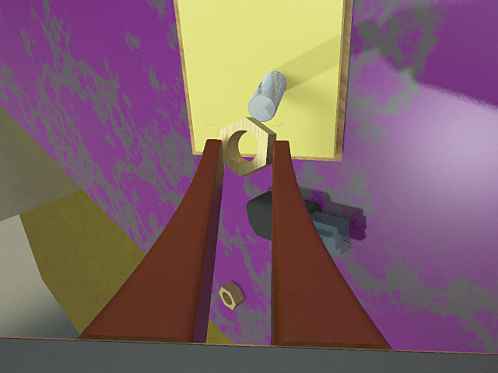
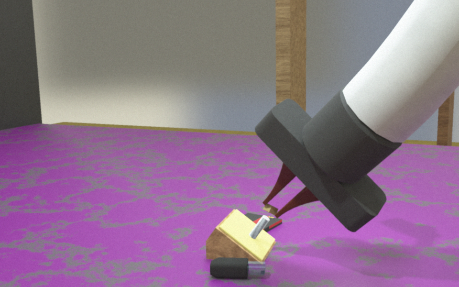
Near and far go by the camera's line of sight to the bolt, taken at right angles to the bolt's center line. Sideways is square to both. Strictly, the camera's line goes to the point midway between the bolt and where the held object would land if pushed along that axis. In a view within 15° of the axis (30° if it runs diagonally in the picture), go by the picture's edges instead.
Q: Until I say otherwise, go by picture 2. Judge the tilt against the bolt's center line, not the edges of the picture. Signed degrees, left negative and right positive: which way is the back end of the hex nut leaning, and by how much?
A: -11°
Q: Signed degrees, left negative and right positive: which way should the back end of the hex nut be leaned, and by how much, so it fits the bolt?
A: +11°
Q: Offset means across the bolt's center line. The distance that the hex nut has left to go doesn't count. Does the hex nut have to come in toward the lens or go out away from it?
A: out
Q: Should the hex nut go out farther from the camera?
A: Yes
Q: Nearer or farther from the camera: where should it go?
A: farther
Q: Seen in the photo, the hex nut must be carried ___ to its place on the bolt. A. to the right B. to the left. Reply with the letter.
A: A
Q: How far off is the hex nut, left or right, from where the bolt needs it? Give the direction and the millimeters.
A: 1.0 mm left
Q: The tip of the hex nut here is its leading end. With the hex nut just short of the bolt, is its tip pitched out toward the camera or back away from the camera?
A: Out toward the camera
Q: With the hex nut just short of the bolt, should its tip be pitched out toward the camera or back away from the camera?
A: Back away from the camera
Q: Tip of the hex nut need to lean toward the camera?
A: No
